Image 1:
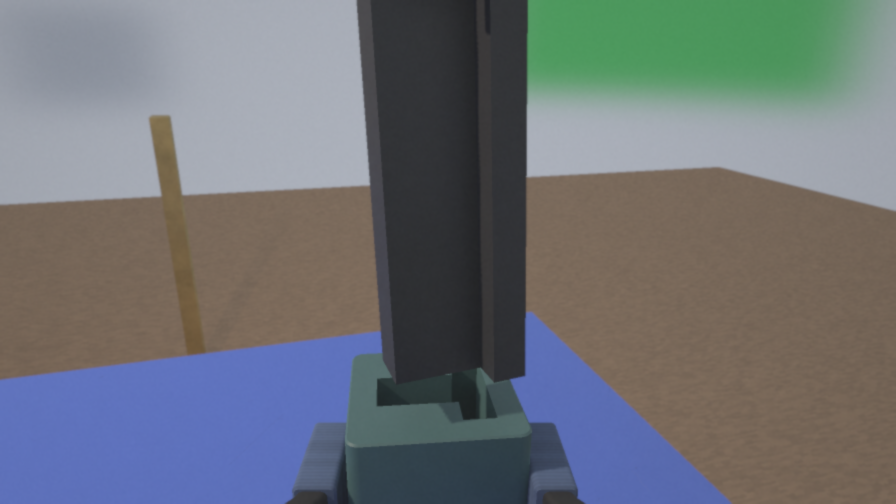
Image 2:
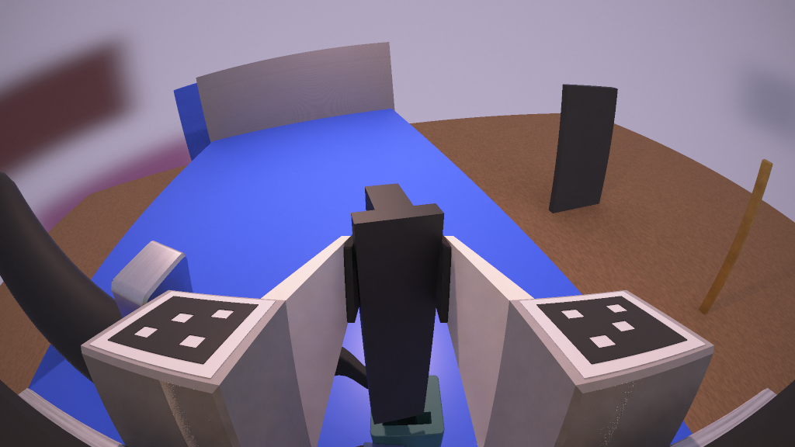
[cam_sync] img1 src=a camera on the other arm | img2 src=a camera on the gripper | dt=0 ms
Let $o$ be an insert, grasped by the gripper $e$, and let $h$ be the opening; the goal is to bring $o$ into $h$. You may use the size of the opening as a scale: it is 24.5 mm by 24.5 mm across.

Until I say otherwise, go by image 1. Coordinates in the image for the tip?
(445, 360)

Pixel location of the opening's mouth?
(432, 388)

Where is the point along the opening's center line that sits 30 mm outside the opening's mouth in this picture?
(431, 260)

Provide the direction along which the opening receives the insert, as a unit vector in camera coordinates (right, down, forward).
[0.00, 0.95, 0.30]

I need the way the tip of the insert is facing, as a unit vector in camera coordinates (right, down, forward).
[0.04, 0.96, 0.28]

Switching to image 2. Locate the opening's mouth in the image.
(406, 404)

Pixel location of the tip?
(393, 399)

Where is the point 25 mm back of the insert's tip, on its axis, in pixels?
(392, 370)

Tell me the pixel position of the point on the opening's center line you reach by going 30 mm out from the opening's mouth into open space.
(405, 374)

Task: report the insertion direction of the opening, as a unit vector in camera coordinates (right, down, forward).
[0.03, 0.86, 0.51]

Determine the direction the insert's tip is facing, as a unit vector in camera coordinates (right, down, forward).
[0.00, 0.88, 0.48]

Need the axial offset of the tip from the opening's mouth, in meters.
0.0103

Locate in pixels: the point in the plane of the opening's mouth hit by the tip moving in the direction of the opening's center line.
(393, 408)

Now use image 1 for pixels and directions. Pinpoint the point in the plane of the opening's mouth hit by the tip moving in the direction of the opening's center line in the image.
(445, 404)

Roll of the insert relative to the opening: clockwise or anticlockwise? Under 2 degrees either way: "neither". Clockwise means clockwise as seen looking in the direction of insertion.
anticlockwise

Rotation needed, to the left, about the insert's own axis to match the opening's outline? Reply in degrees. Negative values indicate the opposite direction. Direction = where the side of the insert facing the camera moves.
13

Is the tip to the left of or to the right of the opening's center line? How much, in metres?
0.0029 m right

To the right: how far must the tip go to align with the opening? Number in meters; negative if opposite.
-0.0029

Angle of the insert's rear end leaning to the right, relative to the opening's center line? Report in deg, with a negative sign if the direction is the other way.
-2

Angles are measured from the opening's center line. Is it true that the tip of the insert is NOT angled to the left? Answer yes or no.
yes

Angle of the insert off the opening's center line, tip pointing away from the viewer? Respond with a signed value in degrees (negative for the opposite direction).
-2

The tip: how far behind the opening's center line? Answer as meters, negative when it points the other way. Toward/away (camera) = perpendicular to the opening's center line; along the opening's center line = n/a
-0.0061

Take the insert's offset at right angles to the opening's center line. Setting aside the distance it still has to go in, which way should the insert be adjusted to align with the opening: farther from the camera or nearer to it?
Farther
